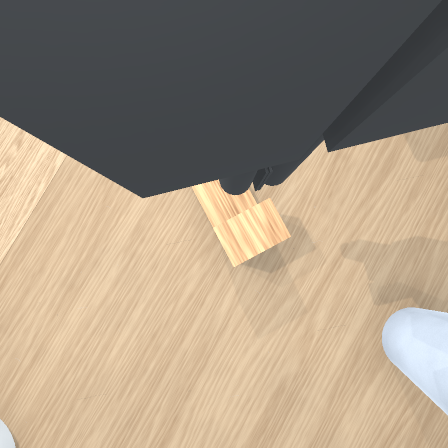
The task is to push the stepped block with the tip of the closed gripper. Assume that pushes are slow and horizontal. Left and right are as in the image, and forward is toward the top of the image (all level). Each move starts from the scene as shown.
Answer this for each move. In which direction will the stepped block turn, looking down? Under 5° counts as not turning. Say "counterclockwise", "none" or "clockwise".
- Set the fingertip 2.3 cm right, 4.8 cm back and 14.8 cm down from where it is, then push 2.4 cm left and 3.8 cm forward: clockwise
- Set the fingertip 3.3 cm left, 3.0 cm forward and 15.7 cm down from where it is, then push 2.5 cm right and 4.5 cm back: counterclockwise
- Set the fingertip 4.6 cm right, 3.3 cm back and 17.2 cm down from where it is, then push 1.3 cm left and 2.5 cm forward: counterclockwise
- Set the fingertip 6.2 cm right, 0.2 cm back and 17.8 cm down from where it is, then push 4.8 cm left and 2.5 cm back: clockwise
